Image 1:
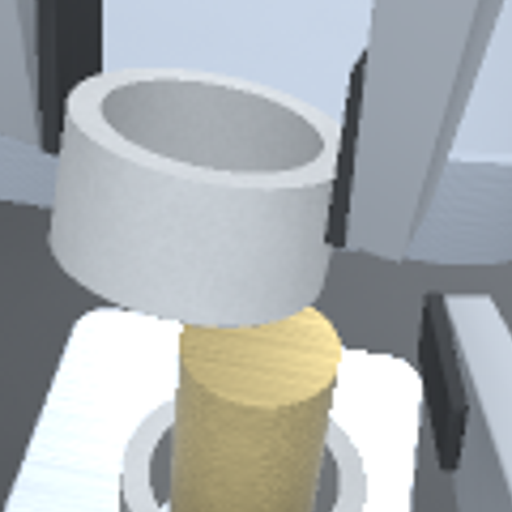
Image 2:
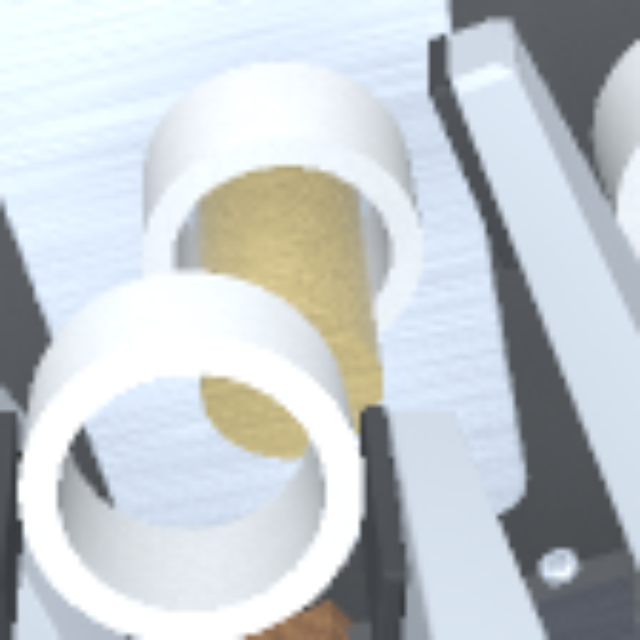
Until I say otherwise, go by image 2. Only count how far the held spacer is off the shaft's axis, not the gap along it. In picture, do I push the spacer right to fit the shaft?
Yes
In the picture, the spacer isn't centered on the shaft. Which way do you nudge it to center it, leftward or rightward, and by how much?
Rightward, 10 mm
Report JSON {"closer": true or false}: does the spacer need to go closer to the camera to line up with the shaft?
{"closer": false}
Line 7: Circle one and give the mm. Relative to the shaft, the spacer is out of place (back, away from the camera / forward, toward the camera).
Forward, toward the camera, 3 mm
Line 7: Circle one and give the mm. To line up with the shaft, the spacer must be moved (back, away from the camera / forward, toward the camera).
Back, away from the camera, 3 mm
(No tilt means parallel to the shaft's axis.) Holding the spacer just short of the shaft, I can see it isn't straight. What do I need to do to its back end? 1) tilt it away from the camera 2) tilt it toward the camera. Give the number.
1
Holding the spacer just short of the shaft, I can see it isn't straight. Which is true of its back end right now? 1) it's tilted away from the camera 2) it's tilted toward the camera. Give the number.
2
